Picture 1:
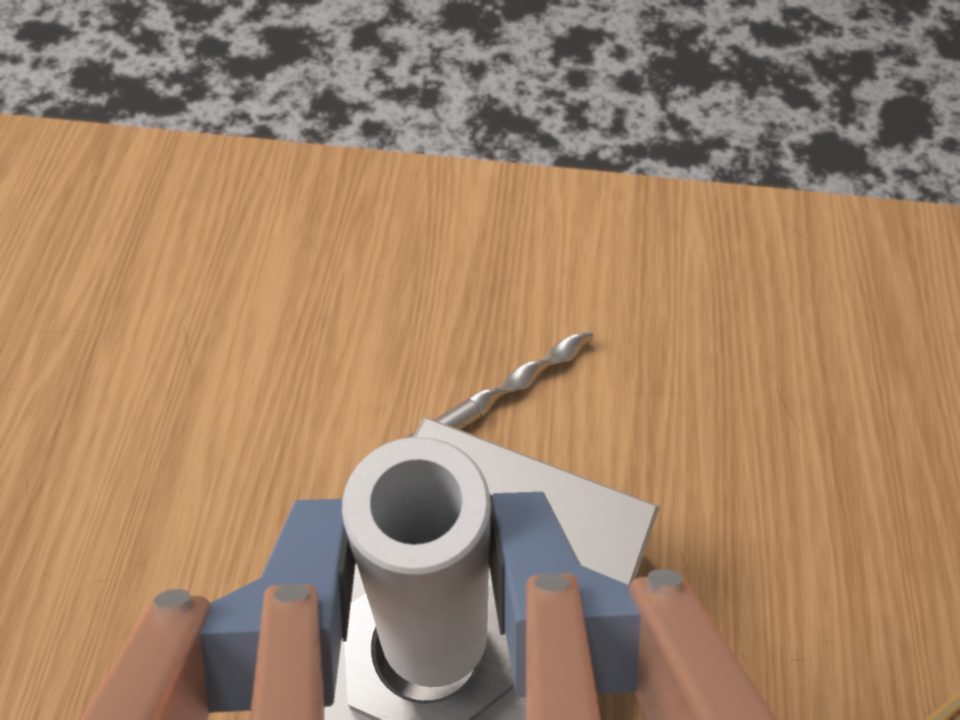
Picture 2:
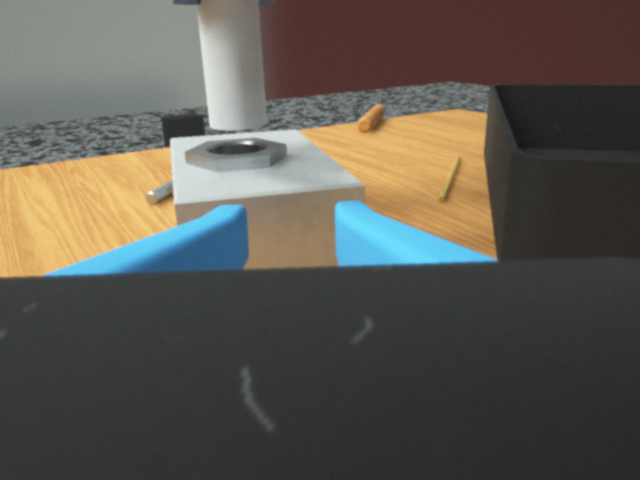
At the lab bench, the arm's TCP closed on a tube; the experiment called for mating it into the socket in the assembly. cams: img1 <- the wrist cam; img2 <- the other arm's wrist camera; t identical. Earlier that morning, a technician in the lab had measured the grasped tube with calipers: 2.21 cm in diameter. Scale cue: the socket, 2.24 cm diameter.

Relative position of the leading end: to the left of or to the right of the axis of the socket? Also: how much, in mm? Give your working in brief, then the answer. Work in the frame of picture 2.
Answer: Leading end at (238, 124), socket at (236, 147)
Gap along the axis ≈ 9.0 mm
Pushed straight in, it lands at (240, 147)
Its miss has a component of 3.7 px to the right
Scale that way ≈ 2.54 px/mm
Offset = 3.7 / 2.54 = 1.5 mm
=> 1.5 mm right

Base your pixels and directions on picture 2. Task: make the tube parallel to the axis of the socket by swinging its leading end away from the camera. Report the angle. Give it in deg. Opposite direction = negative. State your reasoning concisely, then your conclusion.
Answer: If it were straight, the tube would be seen about 80° from end-on
It's seen about 79° from end-on
Its rear end leans 80 - 79 = 1° nearer to the camera, so its leading end points further from the camera
=> -1

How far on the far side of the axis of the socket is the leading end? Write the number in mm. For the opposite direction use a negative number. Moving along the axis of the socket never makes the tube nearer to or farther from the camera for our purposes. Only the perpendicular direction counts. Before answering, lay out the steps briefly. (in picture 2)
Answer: Picture 2: leading end at (238, 124), socket at (236, 147)
Picture 1: leading end at (434, 632), socket at (427, 645)
Let g be the gap along the axis, d the offset away from picture 2's camera, and s the offset to the right in picture 2
s ≈ 1.5 mm
In picture 2 it looks 9.0 mm out along the axis: 0.98 g + 0.21 d = 9.0
In picture 1 it looks 2.4 mm out along the axis: 0.28 g + 0.79 d - 0.55 s = 2.4
Solving: g = 9.0 mm, d = 0.9 mm
=> +0.9

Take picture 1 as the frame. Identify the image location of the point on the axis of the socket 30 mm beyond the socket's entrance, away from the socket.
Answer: (423, 599)

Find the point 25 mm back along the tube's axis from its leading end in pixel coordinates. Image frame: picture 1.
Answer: (428, 593)

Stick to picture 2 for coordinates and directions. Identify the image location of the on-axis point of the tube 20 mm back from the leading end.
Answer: (233, 71)

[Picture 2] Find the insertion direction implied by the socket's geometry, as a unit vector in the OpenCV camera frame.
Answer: [0.02, 0.93, 0.37]

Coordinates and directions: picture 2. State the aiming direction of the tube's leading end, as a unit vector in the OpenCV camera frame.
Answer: [0.03, 0.92, 0.40]

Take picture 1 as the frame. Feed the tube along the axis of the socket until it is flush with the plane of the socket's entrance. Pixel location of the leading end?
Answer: (434, 645)
